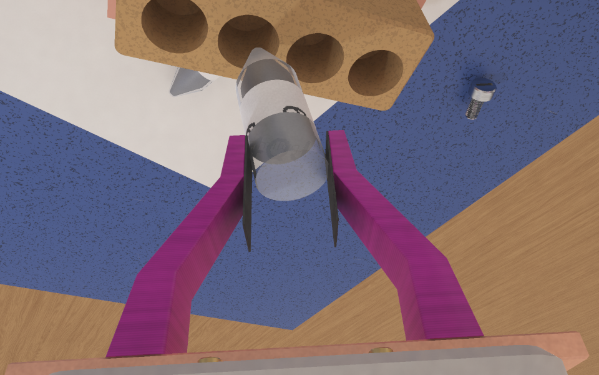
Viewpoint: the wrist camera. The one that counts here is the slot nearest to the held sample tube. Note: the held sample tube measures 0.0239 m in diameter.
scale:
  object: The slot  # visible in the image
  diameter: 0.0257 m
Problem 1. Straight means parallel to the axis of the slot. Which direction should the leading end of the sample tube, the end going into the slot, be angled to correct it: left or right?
right

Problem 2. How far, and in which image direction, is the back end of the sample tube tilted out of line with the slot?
7° to the right

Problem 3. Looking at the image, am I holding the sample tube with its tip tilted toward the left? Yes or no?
Yes

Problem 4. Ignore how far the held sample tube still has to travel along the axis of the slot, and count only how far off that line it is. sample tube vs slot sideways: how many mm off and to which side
3.5 mm, right
